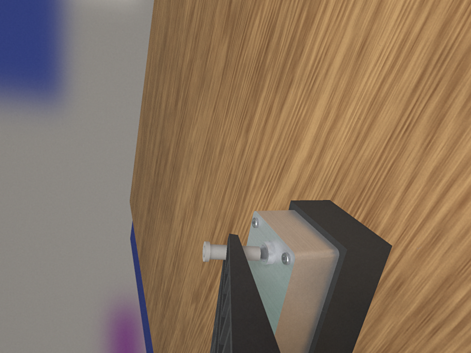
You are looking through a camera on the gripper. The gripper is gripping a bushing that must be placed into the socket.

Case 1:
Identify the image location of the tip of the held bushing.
(258, 253)
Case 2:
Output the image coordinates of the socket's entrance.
(263, 253)
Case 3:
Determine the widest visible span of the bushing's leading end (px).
15
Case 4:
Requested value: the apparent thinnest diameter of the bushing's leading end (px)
5
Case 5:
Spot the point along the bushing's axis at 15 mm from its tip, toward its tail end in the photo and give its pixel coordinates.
(228, 252)
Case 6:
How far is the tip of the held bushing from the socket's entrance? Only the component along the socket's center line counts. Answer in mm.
3 mm
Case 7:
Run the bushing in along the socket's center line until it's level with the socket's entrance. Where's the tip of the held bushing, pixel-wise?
(263, 253)
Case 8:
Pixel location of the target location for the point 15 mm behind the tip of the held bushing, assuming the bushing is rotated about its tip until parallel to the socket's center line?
(230, 255)
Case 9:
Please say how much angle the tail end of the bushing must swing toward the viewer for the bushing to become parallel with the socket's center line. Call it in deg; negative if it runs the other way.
8.6
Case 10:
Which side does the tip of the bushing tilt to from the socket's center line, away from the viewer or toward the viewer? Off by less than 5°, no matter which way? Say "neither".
Toward
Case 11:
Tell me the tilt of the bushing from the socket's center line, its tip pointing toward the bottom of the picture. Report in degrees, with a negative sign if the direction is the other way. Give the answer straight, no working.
6.2
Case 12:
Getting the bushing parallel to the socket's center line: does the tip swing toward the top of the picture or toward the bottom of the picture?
Up
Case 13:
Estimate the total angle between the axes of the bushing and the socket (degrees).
10.6
